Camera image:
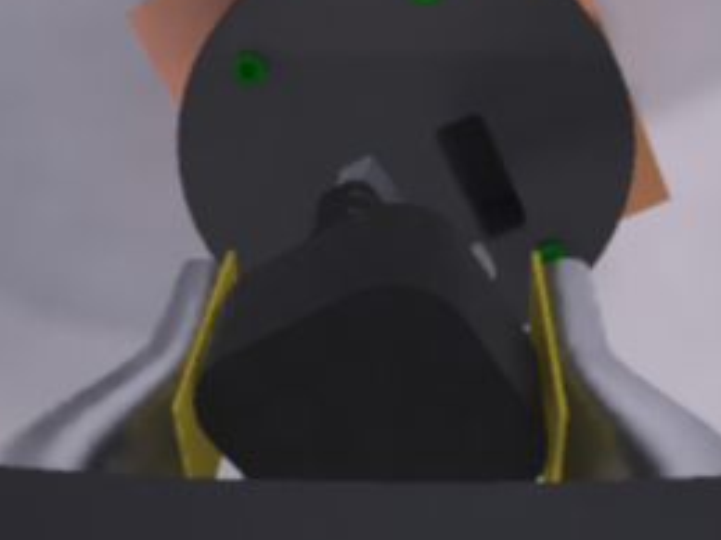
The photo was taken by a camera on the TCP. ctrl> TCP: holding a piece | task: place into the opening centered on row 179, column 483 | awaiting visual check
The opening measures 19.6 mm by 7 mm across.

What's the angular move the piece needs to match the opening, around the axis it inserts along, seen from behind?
6 degrees clockwise
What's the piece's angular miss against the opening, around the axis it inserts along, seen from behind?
6 degrees counterclockwise
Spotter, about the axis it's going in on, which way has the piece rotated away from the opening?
Counterclockwise
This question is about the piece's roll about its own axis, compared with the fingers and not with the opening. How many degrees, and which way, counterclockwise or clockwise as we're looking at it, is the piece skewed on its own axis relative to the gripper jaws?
31 degrees counterclockwise
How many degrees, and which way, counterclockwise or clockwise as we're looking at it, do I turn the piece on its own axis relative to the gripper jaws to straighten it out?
31 degrees clockwise
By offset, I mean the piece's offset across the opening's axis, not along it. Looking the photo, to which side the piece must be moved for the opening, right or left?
Right
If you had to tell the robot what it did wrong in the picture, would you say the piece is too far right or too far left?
I'd say it's too far left.
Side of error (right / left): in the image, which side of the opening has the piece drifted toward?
Left
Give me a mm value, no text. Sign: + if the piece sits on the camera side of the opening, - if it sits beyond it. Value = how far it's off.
2.1
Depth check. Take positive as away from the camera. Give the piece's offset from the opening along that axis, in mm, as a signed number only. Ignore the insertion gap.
-2.1
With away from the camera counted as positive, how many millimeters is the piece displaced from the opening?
-2.1 mm
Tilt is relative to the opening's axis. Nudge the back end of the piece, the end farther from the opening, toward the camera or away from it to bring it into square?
Toward the camera
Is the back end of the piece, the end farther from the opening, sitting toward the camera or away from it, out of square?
Away from it
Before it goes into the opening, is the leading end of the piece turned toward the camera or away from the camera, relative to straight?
toward
